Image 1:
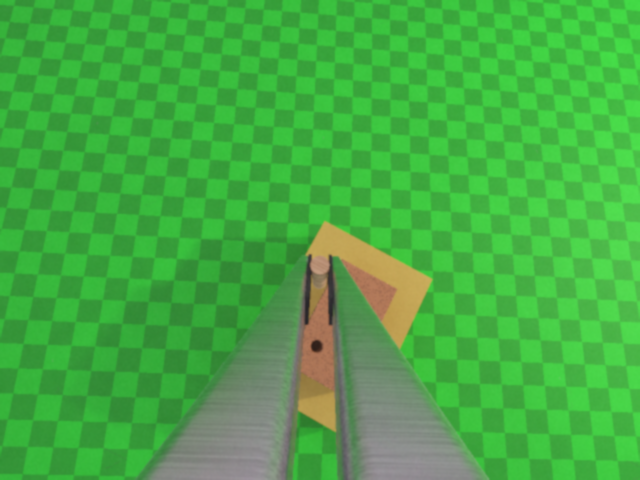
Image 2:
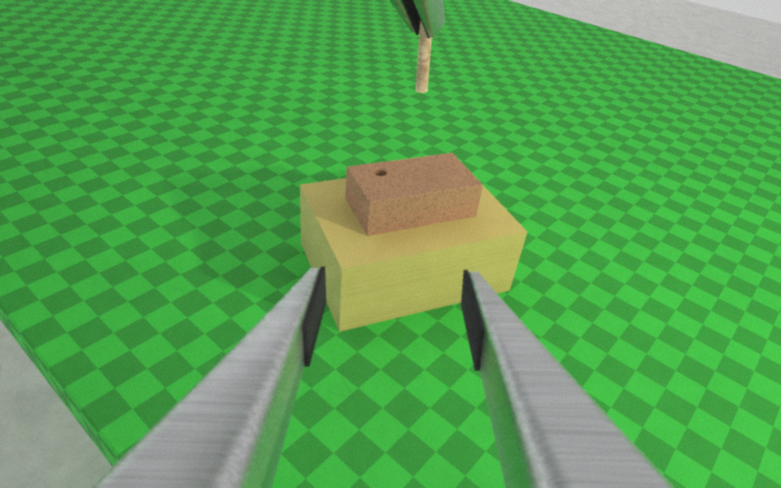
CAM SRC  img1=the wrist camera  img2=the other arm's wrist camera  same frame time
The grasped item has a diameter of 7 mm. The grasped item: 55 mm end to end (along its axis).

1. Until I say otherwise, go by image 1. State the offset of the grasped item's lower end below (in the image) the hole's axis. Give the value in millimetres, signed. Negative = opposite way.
-34.0
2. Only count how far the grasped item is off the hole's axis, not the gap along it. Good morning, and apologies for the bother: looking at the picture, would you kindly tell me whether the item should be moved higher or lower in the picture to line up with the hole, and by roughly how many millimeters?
Lower, by 34.0 mm
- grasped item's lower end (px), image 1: (319,281)
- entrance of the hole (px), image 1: (316,346)
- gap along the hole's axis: 41.3 mm
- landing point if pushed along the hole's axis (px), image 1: (315,289)
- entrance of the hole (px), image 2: (380,172)
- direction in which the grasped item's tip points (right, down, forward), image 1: [0.00, 0.23, 0.97]
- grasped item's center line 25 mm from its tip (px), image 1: (319,275)
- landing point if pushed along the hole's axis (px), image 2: (413,152)
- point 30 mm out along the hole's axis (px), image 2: (384,126)
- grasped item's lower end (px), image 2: (421,90)
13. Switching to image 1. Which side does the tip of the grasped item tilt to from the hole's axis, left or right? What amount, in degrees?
4 degrees right
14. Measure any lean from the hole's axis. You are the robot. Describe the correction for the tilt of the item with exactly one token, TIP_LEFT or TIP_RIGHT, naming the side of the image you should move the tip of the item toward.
TIP_LEFT
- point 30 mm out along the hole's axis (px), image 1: (319,349)
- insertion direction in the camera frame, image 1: [-0.06, 0.22, 0.97]
